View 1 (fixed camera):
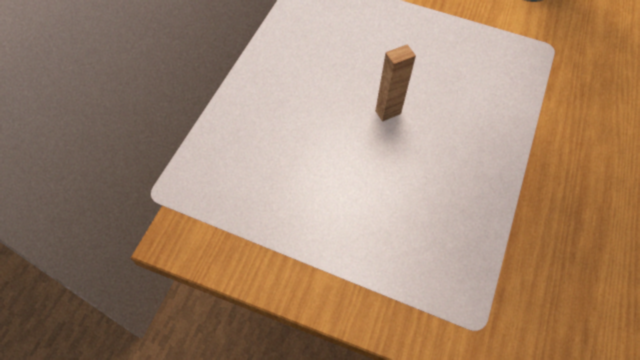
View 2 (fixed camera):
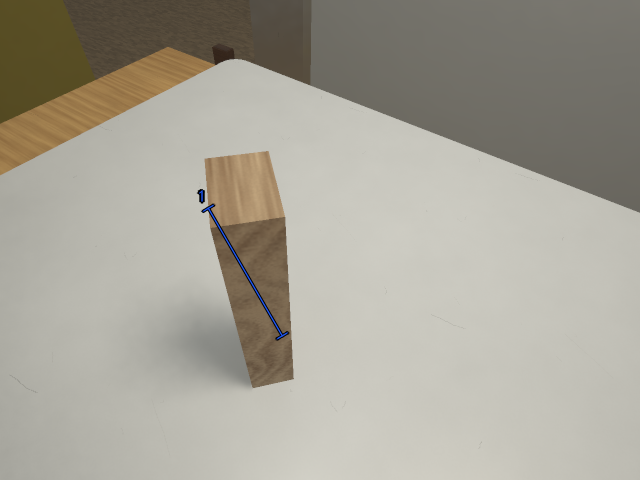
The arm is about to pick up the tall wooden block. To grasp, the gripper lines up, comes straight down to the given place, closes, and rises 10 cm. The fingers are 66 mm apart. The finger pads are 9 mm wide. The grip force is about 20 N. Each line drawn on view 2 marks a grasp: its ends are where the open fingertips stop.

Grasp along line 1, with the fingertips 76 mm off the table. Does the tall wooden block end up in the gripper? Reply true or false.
true
